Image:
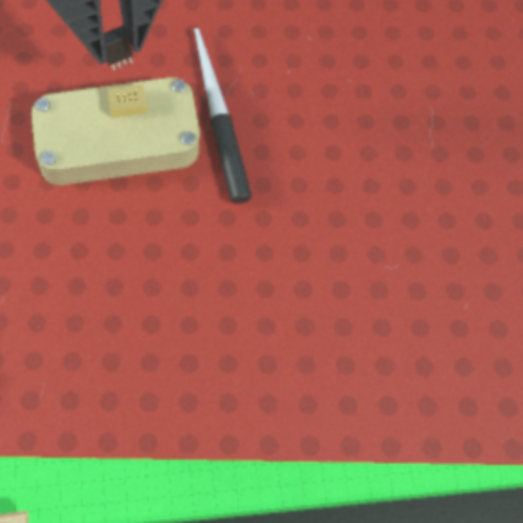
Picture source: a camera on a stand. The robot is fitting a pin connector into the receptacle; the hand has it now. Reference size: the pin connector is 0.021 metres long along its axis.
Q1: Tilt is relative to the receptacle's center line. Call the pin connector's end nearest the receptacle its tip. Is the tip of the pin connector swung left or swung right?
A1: It's swung right.
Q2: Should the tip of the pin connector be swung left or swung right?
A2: It should be swung left.
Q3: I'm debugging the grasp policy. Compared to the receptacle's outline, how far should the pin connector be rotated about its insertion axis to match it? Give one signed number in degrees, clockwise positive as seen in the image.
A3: 13°
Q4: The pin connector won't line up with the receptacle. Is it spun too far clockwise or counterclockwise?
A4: It's spun 13° too far counterclockwise.
